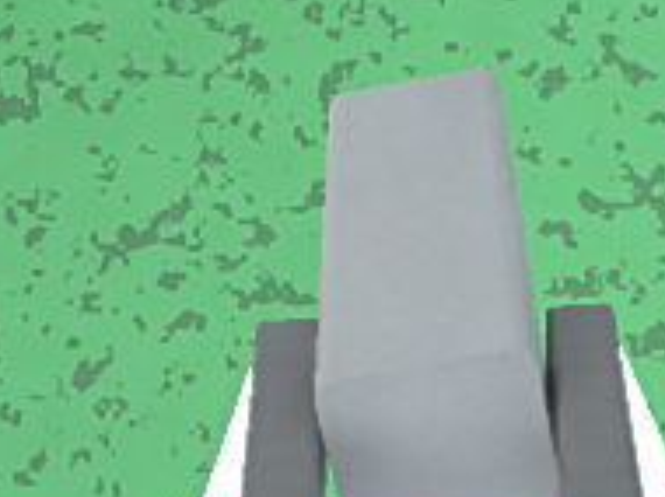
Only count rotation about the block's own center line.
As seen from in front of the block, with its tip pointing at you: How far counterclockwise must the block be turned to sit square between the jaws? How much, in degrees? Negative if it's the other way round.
8
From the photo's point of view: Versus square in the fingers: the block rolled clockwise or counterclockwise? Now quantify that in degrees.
8° counterclockwise
